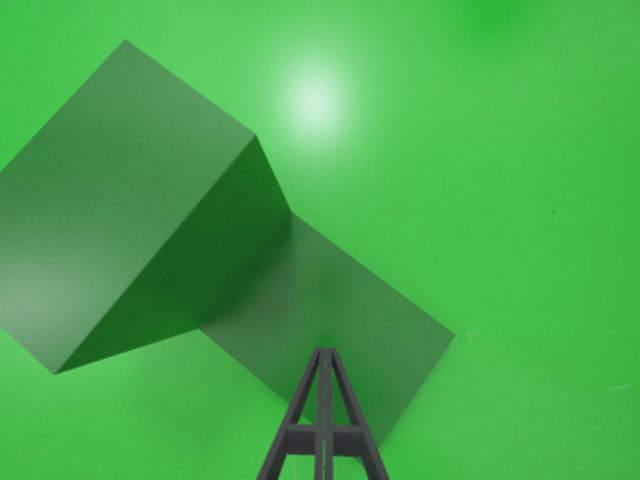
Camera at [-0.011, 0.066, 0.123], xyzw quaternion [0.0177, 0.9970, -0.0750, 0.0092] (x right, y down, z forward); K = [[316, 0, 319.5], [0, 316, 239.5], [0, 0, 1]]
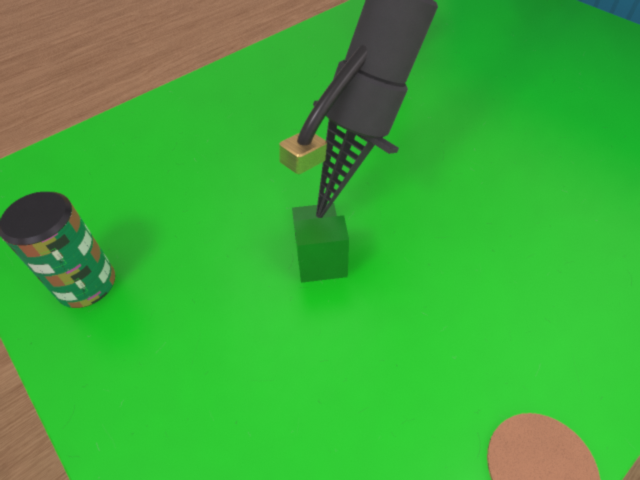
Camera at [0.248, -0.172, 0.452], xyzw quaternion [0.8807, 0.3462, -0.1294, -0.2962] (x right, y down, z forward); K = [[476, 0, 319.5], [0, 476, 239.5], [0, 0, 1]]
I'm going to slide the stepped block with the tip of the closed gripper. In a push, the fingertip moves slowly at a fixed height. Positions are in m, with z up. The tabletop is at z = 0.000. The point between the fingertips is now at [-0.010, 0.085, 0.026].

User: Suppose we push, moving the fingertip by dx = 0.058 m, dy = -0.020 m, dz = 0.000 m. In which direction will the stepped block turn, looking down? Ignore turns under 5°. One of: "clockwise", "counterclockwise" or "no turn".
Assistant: clockwise

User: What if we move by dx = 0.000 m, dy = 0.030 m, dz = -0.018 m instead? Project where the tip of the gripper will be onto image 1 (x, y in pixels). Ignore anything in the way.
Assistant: [329, 434]
